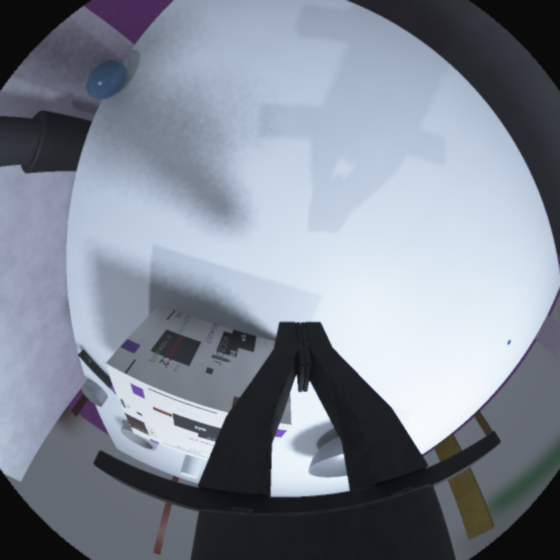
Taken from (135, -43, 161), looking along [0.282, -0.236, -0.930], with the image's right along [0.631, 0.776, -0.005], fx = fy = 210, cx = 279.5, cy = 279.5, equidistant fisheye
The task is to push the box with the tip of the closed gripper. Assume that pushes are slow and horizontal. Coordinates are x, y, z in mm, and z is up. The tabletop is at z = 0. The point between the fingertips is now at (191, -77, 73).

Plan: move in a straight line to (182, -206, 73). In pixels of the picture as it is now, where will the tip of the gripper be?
(162, 399)

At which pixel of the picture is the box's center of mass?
(202, 397)

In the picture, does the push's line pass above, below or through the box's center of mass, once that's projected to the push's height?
Above it

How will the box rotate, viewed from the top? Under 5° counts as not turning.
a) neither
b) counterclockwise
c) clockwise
b

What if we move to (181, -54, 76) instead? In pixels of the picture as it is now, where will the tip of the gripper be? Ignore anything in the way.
(324, 299)

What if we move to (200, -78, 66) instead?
(305, 338)
